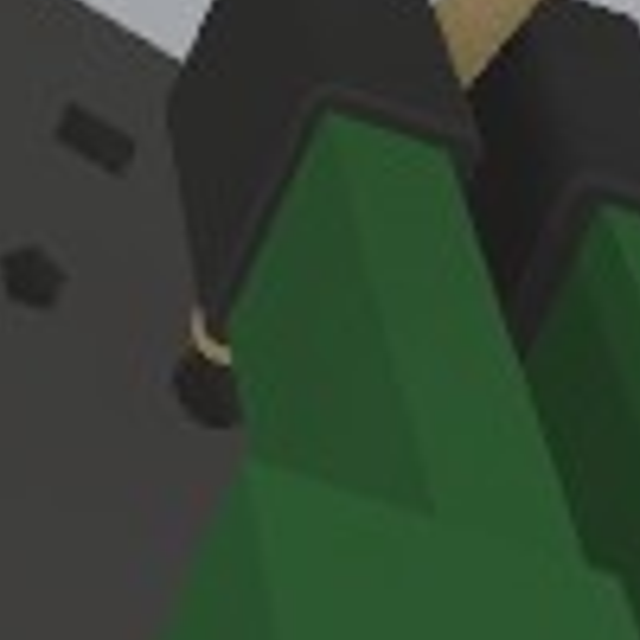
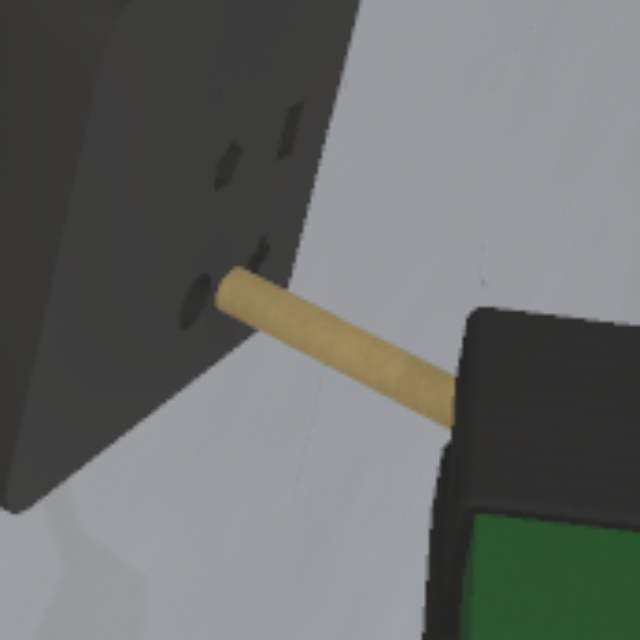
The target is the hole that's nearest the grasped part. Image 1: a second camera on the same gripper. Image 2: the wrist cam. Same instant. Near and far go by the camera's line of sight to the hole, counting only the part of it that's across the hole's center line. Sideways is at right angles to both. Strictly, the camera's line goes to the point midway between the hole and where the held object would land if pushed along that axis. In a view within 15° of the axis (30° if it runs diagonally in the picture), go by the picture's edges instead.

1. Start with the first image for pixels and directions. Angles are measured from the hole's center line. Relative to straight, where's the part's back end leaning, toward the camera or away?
It's leaning toward the camera.
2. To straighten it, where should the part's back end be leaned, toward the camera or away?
It should be leaned away from the camera.
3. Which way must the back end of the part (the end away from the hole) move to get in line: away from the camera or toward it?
Away from the camera
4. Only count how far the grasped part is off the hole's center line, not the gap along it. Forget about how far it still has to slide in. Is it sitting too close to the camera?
No
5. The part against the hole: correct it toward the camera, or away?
toward the camera
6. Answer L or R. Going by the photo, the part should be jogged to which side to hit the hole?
R
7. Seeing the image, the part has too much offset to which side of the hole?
The left
